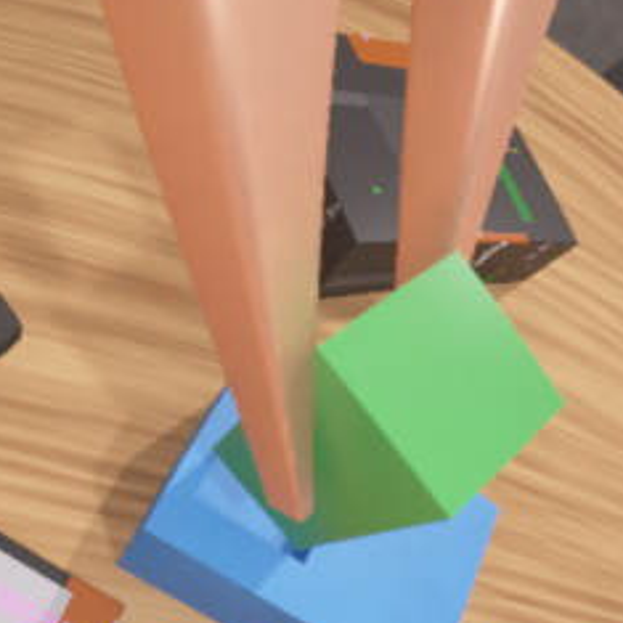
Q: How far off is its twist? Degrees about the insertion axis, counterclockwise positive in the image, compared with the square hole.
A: -18
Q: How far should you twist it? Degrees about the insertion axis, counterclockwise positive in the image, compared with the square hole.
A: +18
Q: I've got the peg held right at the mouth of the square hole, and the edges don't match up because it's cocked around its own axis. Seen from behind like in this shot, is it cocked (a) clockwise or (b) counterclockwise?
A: a
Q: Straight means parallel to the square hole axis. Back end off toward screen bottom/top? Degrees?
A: Toward screen bottom, 9°
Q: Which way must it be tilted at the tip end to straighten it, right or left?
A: left
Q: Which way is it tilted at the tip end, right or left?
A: right
